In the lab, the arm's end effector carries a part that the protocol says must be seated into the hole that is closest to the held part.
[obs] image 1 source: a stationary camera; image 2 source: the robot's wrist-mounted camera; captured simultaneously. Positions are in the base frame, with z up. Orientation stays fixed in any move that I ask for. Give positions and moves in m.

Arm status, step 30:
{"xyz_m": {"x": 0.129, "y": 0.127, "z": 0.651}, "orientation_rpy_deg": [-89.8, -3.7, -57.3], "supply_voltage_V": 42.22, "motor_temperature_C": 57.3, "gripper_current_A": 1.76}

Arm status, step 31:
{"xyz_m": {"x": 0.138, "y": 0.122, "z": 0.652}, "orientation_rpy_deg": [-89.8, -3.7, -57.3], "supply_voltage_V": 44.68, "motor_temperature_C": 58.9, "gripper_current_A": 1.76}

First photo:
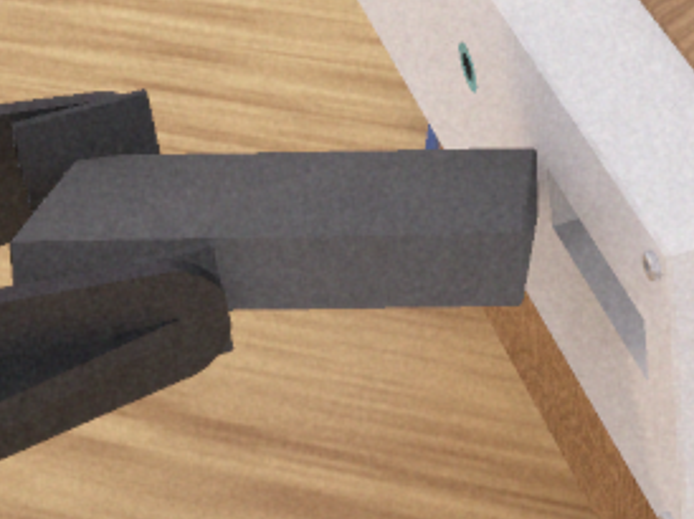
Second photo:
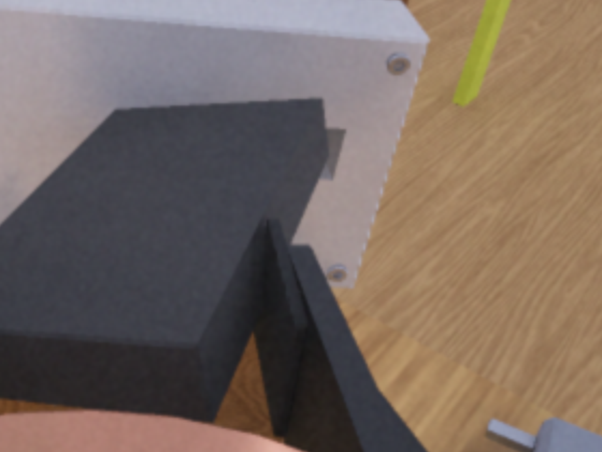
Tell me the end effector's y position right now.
0.122
